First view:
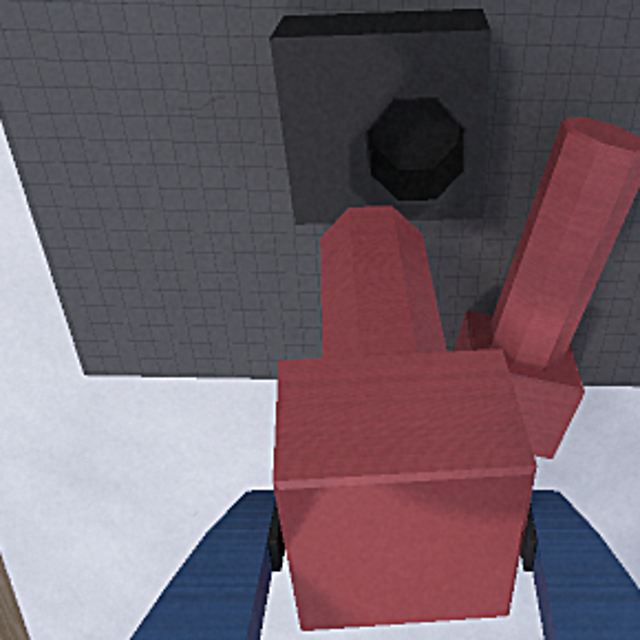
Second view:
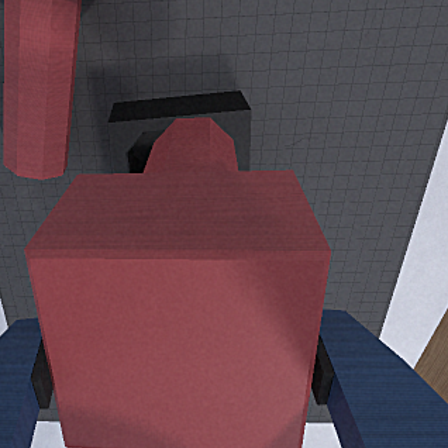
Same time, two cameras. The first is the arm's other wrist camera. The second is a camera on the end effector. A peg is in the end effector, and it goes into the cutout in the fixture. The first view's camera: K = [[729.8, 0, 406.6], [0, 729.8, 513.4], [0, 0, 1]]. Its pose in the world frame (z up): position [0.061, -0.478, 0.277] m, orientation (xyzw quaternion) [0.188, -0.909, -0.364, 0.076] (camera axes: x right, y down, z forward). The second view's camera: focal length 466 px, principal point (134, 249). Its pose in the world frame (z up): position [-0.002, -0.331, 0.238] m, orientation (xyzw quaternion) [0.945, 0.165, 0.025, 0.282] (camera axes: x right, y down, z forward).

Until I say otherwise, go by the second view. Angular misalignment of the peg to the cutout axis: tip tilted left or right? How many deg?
4.8° right
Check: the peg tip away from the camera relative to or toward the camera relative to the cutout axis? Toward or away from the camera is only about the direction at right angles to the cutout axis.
toward
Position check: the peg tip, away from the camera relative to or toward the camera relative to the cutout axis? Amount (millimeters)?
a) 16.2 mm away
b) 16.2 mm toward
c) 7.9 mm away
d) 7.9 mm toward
b
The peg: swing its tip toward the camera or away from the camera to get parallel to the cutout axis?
toward
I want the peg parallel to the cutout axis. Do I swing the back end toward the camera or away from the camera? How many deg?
4.4° away
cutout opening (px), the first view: (416, 153)
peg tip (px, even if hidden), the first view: (371, 253)
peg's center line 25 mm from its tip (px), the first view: (377, 299)
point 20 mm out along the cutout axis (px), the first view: (417, 175)
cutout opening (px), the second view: (160, 163)
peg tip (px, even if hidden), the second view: (193, 156)
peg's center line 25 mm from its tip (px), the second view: (191, 178)
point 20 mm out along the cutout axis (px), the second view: (160, 181)
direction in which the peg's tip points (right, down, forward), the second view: [0.14, -0.48, 0.87]
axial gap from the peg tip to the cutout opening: 35.5 mm
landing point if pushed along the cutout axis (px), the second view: (188, 126)
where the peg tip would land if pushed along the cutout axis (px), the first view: (375, 207)
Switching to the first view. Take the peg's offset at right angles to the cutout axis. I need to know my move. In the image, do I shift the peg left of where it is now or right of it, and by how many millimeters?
Right of it, 12.6 mm
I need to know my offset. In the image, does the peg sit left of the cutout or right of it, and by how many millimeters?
Left of it, 12.6 mm
